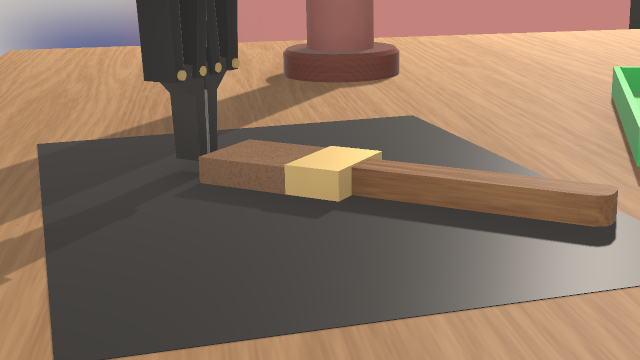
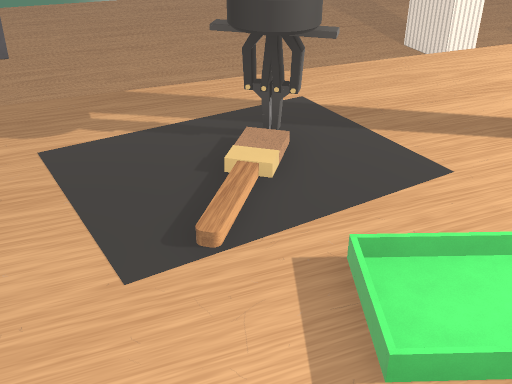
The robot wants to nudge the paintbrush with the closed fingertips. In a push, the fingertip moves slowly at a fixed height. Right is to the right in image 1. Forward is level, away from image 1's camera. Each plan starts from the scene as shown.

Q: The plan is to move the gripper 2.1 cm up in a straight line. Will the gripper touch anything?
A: No

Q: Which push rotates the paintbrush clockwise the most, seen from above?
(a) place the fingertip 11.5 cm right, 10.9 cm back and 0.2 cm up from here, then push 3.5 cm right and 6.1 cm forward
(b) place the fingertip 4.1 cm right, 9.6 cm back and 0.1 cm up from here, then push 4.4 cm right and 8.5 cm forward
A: (b)

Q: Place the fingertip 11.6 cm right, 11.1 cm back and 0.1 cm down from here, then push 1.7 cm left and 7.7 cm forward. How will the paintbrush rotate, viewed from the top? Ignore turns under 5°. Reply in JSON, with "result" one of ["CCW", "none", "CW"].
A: {"result": "CCW"}
